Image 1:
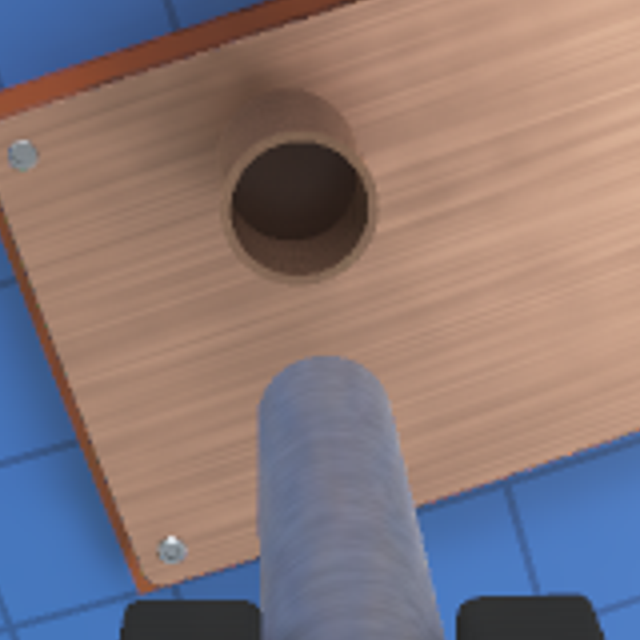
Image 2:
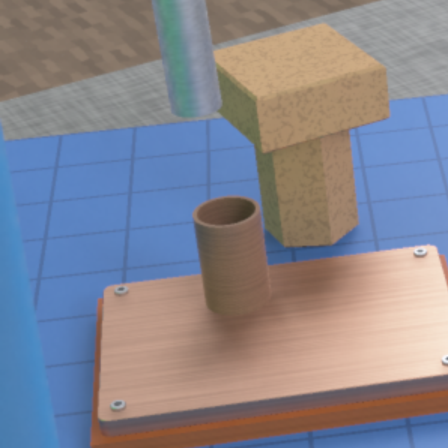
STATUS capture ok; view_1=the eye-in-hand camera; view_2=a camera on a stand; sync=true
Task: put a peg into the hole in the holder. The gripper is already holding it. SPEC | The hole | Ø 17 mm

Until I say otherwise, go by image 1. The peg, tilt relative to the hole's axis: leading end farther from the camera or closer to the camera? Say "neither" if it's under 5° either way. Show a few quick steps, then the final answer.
Leading end at [324, 419]
30 mm back along its center line: [338, 533]
If it were straight, that would be at [348, 539]
The difference has a component of 7.5 px closer to the camera
At about 10.35 px/mm, that's 7.5 / 10.35 = 0.7 mm
Its tail end leans asin(0.7 / 30) = 1° that way, so its leading end points farther from the camera
=> neither
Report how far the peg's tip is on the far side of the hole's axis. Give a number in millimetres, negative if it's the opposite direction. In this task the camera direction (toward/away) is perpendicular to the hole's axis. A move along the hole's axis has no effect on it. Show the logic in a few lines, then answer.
Image 1: leading end at [324, 419], hole at [299, 209]
Image 2: leading end at [196, 107], hole at [226, 211]
Let g be the gap along the axis, d the offset away from image 1's camera, and s the offset to the right in image 1
s ≈ -2.3 mm
In image 1 it looks 21.6 mm out along the axis: 0.24 g + 0.97 d + 0.02 s = 21.6
In image 2 it looks 29.3 mm out along the axis: 0.89 g - 0.46 d - 0.06 s = 29.3
Solving: g = 39.3 mm, d = 12.6 mm
=> 12.6
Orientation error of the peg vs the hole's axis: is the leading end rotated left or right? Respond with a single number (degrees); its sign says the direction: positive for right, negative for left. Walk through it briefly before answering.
Leading end at [324, 419]
30 mm back along its center line: [338, 533]
If it were straight, that would be at [348, 539]
The difference has a component of 8.6 px left
At about 11.51 px/mm, that's 8.6 / 11.51 = 0.7 mm
Its tail end leans asin(0.7 / 30) = 1° that way, so its leading end points right
=> 1
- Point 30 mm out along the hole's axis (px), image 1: [316, 276]
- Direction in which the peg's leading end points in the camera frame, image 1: [-0.01, -0.16, 0.99]
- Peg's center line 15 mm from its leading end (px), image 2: [187, 56]
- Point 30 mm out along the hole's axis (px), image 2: [213, 117]
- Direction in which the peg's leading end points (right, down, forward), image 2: [0.07, 0.89, 0.46]
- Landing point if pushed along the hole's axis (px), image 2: [214, 232]
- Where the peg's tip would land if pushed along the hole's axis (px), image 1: [302, 308]
